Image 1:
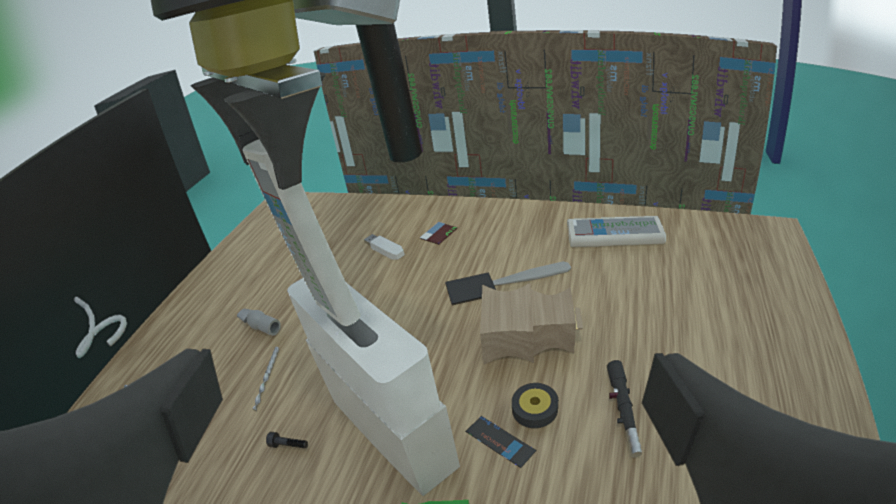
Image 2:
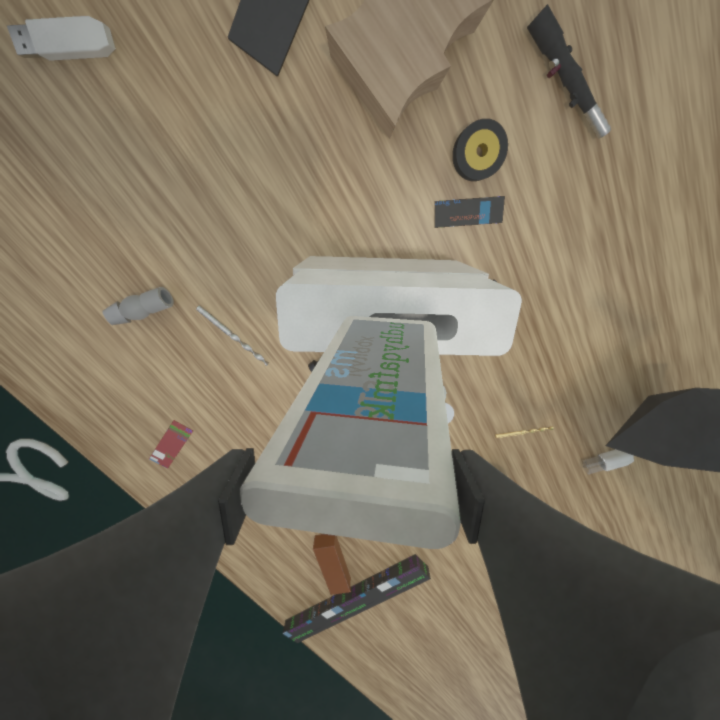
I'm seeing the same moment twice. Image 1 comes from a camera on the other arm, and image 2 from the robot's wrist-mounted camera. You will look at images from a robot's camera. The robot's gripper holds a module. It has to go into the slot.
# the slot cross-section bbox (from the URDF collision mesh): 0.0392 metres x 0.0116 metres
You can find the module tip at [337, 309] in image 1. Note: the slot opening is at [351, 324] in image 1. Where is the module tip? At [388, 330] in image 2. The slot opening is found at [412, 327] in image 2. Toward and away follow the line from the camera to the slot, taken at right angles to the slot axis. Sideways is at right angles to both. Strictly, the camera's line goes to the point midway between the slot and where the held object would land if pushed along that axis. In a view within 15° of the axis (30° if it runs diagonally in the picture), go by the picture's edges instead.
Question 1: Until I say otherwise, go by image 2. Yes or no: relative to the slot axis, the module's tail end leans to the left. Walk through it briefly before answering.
Tip at [388, 330]
50 mm back along its center line: [374, 391]
If it were straight, that would be at [402, 384]
The difference has a component of 29.4 px to the left
At about 3.55 px/mm, that's 29.4 / 3.55 = 8.3 mm
Its tail end leans asin(8.3 / 50) = 10° that way, so its tip points to the right
Answer: Yes
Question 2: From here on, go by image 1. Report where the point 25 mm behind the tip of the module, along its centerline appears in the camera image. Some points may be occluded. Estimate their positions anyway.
[318, 270]
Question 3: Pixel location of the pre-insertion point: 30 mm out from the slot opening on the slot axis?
[335, 279]
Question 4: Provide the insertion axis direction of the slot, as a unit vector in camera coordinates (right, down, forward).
[0.13, 0.81, 0.58]
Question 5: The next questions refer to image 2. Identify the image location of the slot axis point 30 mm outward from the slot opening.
[424, 352]
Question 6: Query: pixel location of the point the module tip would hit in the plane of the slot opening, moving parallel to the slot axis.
[387, 327]
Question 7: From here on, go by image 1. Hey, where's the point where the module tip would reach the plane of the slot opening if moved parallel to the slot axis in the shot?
[340, 315]
